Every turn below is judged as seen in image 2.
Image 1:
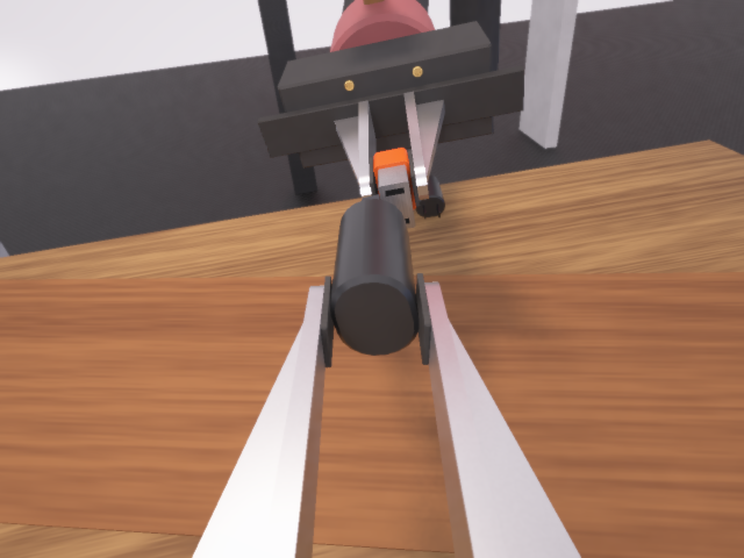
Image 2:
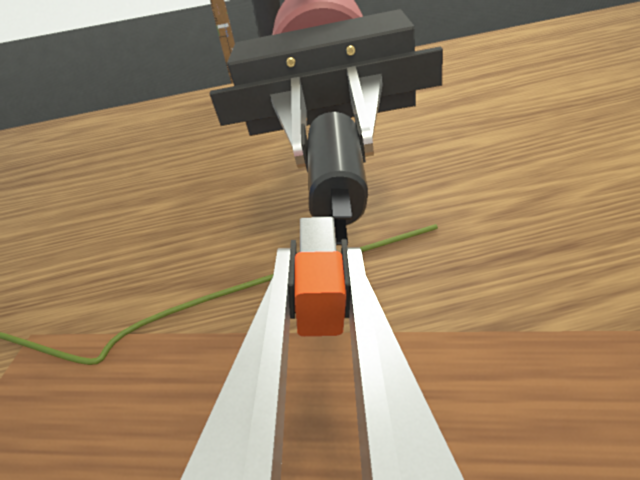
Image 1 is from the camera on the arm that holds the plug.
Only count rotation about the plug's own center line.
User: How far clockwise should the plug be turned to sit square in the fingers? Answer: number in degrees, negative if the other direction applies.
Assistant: -12.1
